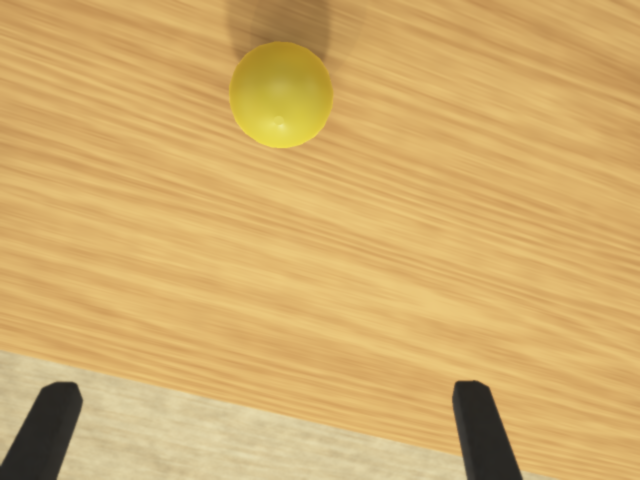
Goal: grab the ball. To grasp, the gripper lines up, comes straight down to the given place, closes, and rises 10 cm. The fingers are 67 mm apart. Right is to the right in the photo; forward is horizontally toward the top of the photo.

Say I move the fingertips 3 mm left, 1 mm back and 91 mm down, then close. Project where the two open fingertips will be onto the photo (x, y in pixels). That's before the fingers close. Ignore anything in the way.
(162, 143) and (393, 142)

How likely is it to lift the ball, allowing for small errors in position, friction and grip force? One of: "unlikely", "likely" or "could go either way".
unlikely

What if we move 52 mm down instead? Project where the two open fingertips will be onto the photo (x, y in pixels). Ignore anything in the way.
(142, 220) and (418, 219)
